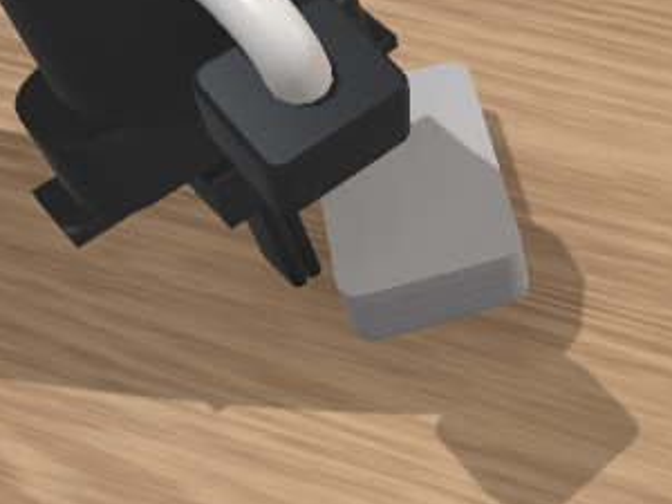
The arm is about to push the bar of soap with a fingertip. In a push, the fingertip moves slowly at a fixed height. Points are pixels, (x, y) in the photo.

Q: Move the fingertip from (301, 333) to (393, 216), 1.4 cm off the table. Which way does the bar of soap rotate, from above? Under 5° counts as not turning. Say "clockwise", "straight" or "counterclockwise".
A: counterclockwise
